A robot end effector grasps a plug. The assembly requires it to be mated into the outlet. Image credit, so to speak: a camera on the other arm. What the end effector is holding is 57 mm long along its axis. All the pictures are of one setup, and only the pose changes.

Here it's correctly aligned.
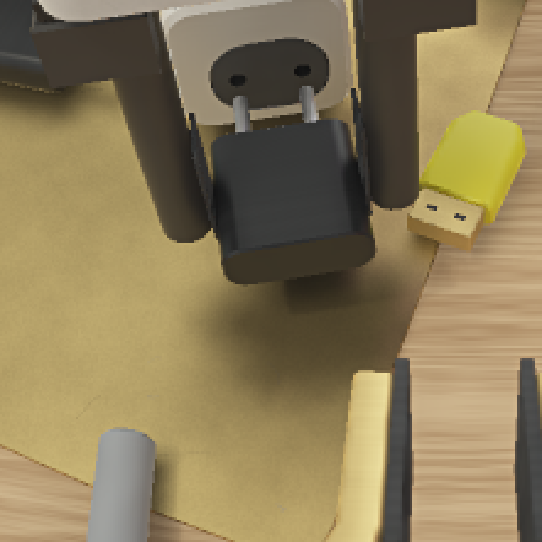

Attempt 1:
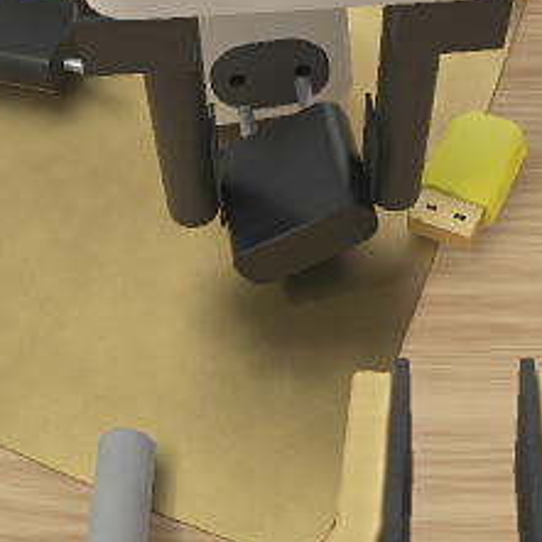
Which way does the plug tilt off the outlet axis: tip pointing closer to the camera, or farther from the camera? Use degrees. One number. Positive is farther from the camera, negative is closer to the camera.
3
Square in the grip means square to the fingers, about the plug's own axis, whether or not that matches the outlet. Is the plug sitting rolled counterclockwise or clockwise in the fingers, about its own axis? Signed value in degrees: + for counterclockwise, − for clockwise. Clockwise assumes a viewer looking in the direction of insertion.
27
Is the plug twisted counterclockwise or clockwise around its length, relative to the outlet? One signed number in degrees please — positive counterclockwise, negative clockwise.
21
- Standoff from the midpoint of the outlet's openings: 3.1 mm

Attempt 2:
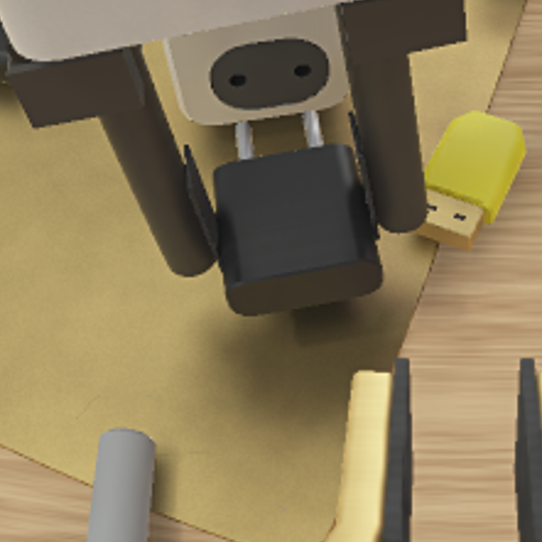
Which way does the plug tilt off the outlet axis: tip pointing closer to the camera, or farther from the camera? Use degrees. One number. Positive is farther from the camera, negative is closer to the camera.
1
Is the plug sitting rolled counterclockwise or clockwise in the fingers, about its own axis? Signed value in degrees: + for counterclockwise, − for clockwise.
-2
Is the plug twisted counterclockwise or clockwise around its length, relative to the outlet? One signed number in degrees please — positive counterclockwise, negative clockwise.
2
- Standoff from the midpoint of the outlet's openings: 17.2 mm

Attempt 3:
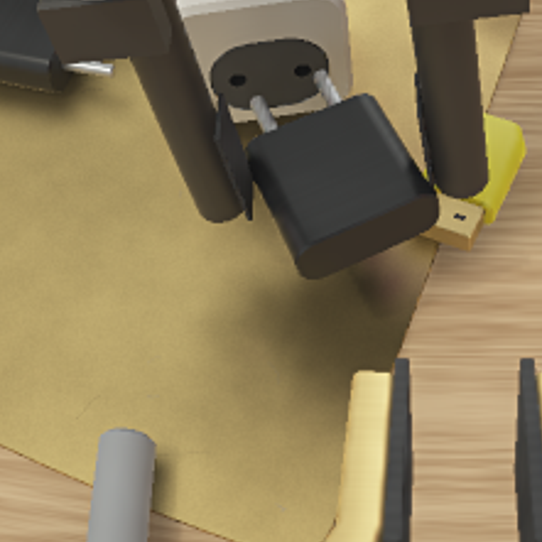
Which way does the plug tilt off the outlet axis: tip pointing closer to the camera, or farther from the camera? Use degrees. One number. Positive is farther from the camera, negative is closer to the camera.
1
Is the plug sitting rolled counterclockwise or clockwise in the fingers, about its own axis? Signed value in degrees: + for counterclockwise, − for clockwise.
0
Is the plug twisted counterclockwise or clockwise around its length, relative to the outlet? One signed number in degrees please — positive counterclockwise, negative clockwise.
5
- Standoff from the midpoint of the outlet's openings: 10.4 mm

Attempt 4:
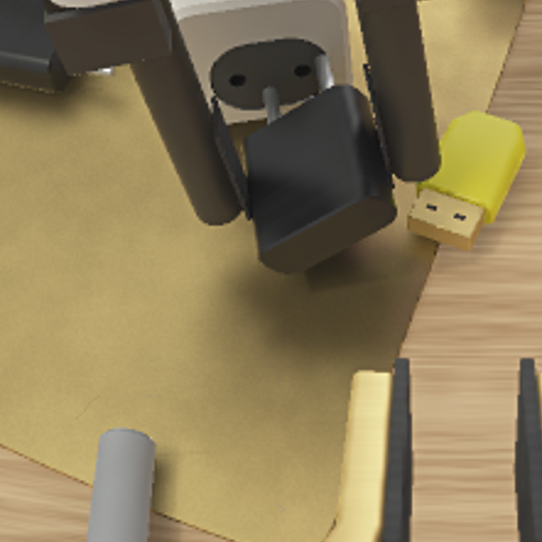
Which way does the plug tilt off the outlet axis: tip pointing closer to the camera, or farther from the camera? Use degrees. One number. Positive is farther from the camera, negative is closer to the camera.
-2
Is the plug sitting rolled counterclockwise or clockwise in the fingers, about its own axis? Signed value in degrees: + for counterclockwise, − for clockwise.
26
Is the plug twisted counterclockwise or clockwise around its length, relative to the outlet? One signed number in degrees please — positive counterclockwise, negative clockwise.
32
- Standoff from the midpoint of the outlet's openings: 1.2 mm

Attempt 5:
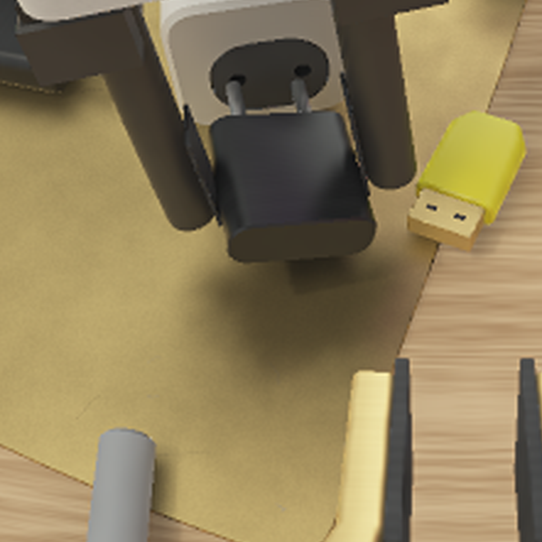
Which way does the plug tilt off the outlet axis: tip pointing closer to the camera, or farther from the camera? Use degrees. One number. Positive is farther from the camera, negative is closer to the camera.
0
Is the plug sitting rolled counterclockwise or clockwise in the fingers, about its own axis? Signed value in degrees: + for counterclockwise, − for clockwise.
-18
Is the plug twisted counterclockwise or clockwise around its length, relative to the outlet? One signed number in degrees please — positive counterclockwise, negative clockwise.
-13
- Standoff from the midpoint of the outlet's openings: 0.8 mm

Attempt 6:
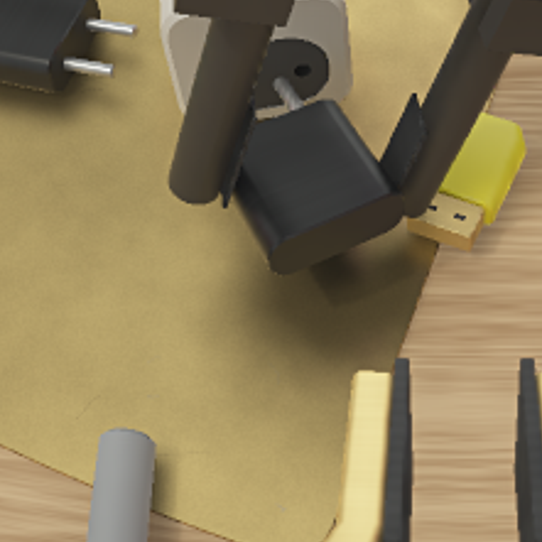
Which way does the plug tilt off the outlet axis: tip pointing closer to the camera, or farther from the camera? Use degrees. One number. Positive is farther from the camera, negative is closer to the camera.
1
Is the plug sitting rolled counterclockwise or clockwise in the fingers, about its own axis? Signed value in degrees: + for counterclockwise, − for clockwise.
20
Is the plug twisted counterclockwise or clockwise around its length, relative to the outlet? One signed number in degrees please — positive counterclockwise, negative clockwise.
-2
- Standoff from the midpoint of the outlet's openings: 4.4 mm

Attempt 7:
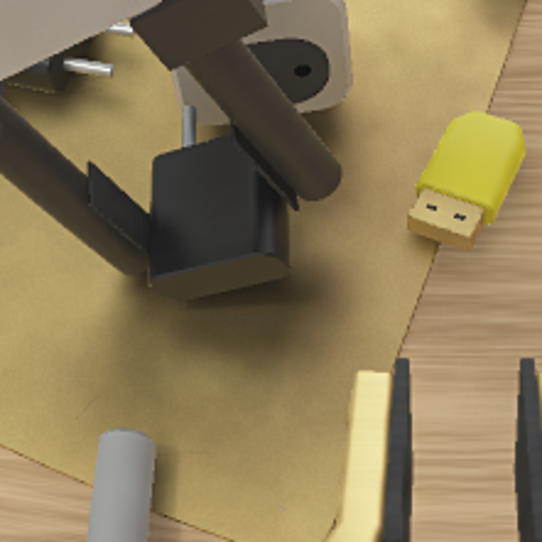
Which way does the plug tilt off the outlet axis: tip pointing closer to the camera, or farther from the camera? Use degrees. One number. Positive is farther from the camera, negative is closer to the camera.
-7
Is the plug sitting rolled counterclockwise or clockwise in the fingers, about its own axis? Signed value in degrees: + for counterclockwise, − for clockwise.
0
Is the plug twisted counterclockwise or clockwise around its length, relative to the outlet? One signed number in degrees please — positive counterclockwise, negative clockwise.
21
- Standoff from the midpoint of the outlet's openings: 3.6 mm
